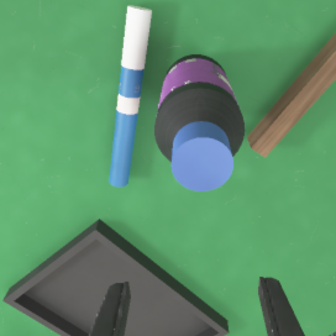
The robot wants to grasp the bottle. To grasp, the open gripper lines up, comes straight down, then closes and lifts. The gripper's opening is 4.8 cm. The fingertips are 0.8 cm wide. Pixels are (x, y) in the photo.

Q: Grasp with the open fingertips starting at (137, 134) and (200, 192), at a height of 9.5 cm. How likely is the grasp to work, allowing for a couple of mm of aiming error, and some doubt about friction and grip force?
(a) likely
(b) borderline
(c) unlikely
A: c
